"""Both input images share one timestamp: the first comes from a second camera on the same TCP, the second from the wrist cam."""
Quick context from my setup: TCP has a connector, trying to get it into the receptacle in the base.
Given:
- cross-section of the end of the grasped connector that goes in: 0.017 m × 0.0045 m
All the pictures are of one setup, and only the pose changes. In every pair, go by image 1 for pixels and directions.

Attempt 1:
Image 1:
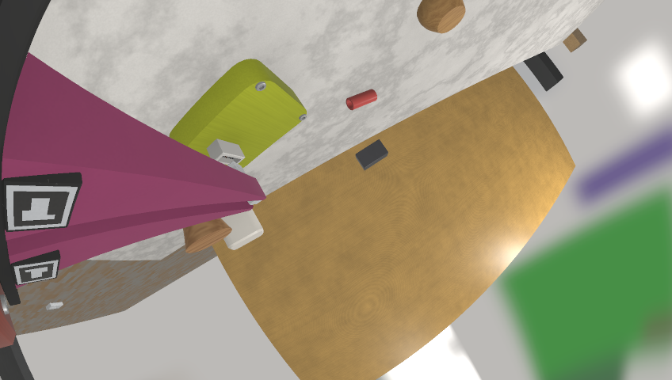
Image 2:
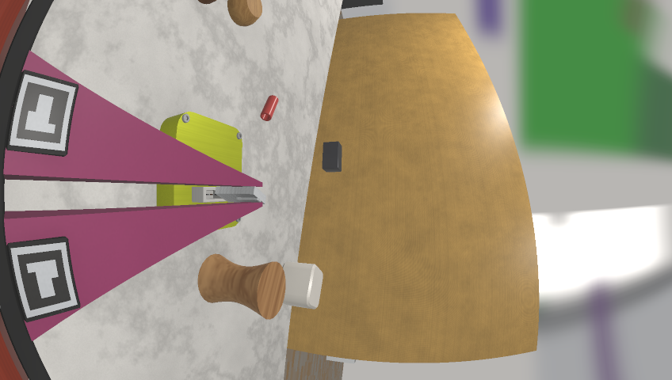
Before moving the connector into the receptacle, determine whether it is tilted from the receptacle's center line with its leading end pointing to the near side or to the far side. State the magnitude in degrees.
8° to the near side
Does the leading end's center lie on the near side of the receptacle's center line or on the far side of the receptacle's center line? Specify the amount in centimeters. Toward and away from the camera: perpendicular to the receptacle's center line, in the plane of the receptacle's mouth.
0.2 cm to the far side
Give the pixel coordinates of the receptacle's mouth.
(229, 160)
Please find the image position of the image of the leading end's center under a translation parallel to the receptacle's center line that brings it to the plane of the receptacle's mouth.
(231, 160)
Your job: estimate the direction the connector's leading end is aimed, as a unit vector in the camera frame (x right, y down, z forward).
[-0.55, -0.83, -0.01]

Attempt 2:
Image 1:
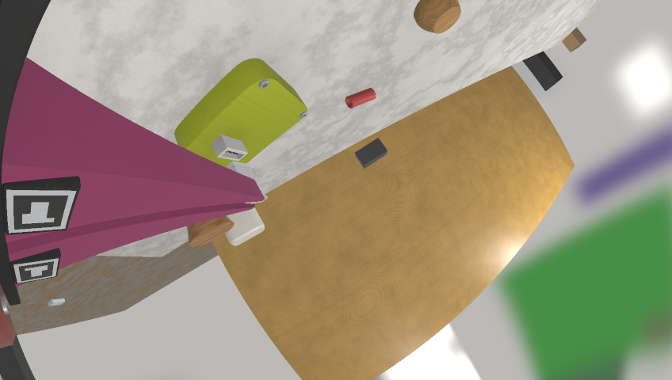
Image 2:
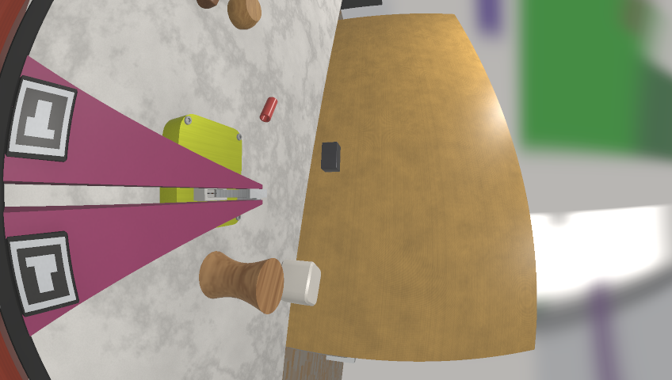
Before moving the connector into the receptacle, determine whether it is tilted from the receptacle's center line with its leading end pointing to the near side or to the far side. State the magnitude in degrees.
0°
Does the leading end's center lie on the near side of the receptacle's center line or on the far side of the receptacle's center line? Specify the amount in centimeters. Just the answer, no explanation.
0.0 cm
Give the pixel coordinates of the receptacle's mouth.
(233, 155)
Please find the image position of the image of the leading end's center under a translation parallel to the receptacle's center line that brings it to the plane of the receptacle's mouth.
(233, 155)
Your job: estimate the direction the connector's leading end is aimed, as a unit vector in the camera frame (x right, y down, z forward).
[-0.53, -0.83, 0.15]
